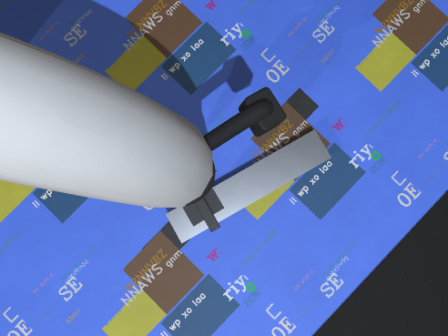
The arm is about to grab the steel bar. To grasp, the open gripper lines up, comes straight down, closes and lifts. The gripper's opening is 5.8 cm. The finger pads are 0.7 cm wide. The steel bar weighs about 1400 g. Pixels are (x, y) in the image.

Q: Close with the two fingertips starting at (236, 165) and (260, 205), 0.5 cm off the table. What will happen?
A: It's held firmly, and lifts cleanly.
